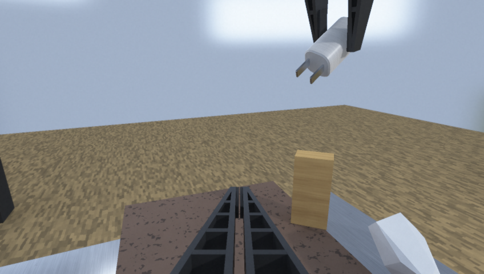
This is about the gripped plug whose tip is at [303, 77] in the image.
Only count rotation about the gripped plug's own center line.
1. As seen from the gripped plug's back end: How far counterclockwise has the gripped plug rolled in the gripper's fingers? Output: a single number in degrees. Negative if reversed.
20
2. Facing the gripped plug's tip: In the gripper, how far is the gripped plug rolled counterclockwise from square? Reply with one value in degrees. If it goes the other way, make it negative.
-20
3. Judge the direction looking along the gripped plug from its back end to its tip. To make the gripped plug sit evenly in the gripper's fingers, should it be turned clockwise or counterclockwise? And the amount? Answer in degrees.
Clockwise, 20°
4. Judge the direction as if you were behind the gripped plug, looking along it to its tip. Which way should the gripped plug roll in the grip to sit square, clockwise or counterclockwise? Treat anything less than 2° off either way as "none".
Clockwise
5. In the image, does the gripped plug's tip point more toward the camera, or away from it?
Toward
